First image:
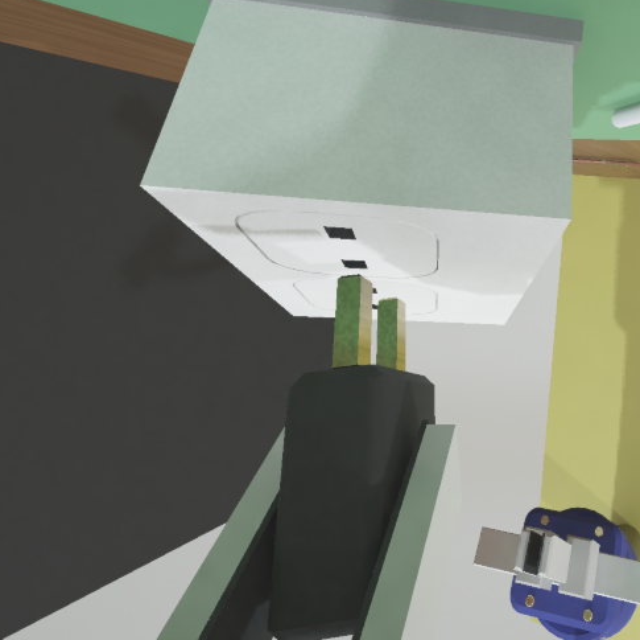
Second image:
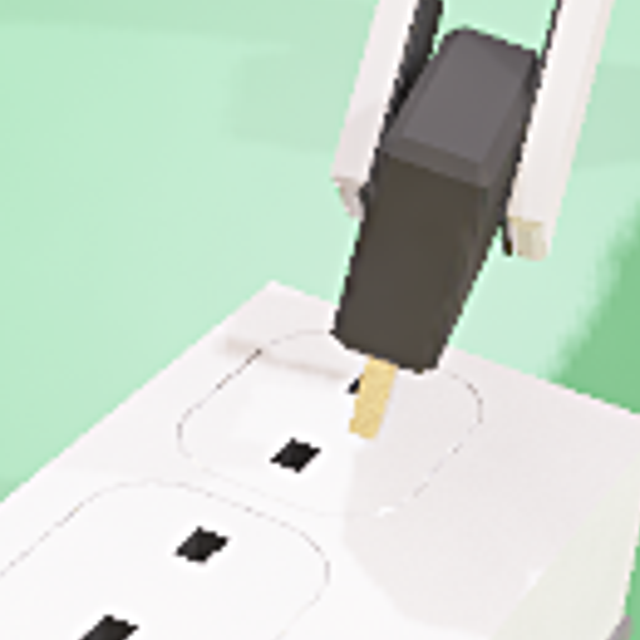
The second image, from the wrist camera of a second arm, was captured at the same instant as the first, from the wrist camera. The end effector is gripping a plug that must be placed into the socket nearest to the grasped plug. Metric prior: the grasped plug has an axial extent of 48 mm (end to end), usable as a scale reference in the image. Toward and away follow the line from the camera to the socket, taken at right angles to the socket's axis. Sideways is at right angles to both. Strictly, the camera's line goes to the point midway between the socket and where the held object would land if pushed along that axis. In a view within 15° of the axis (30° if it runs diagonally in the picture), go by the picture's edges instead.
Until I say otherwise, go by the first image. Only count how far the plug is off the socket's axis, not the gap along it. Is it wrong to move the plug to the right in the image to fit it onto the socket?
Yes
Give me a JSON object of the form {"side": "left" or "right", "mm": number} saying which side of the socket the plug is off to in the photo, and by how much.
{"side": "right", "mm": 6}
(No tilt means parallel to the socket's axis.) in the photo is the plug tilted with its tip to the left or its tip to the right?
left
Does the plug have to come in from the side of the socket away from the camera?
No
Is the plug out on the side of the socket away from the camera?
No
